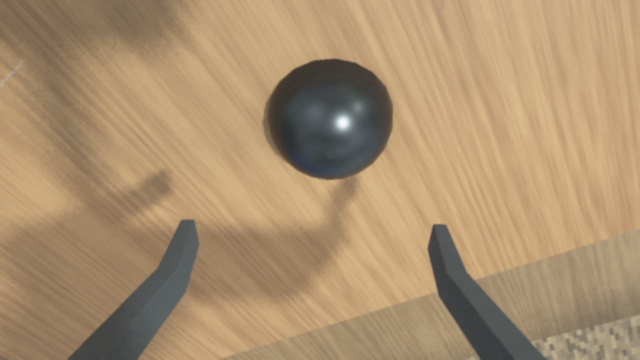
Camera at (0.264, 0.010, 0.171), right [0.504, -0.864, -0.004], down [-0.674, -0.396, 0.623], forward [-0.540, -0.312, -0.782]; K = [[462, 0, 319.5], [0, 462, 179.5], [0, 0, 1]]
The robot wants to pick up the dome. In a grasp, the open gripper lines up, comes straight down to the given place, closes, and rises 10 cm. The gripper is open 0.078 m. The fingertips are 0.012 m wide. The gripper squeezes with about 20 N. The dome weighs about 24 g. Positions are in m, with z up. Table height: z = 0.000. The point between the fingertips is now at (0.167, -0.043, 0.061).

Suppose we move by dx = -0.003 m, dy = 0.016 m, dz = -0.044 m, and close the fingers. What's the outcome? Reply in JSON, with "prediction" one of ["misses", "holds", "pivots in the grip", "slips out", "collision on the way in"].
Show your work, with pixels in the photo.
Open fingertips: (179, 144) and (373, 148)
Their height above the table: 0.017 m
Way in: a finger hits the dome at (375, 144).
Answer: {"prediction": "collision on the way in"}

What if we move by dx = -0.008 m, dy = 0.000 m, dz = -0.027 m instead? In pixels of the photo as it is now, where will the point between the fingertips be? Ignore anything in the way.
(304, 198)

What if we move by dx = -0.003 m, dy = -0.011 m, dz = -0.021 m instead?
(336, 212)

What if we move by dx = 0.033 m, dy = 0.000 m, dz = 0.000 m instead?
(368, 167)
